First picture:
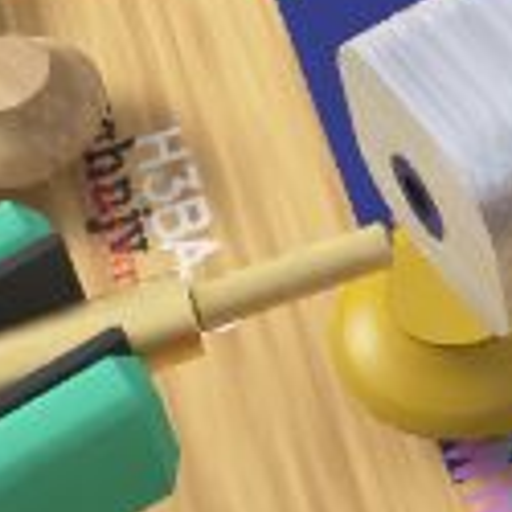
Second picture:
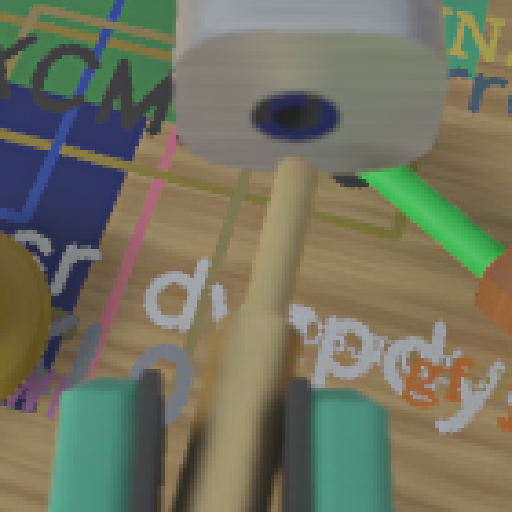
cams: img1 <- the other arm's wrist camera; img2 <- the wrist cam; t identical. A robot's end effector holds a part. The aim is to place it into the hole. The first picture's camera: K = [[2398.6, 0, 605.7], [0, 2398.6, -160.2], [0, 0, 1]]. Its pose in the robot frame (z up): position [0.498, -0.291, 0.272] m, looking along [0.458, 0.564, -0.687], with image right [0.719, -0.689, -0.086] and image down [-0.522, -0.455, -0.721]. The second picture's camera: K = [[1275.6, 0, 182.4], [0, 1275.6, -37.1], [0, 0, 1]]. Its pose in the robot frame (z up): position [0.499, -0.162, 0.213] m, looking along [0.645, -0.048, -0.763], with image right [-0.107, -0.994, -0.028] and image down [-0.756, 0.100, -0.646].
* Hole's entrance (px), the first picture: (417,196)
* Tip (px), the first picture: (392,242)
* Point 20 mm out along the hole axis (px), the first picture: (213,316)
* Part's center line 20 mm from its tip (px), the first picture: (167,320)
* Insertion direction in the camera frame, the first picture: [0.82, -0.44, 0.36]
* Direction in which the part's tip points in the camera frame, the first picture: [0.92, -0.28, 0.28]
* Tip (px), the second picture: (299,165)
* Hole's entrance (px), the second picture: (295,117)
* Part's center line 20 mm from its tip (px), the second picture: (256,354)
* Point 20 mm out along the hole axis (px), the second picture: (296,314)
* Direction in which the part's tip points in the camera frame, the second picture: [0.25, -0.70, 0.67]
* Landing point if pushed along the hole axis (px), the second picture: (299,135)
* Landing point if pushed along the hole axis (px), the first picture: (425,222)

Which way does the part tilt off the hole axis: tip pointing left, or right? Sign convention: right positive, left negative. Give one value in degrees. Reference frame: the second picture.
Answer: +11.1

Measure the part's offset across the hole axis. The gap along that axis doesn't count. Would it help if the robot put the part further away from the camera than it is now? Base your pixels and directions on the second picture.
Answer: No

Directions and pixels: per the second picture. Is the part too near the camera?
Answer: No

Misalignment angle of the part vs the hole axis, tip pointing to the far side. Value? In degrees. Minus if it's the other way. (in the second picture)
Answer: +4.6

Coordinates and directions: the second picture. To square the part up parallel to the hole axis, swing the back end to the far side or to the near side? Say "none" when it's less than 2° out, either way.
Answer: Far side

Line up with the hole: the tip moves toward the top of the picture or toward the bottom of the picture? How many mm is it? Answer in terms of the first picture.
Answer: 2 mm up

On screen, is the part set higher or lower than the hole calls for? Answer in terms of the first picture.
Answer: lower
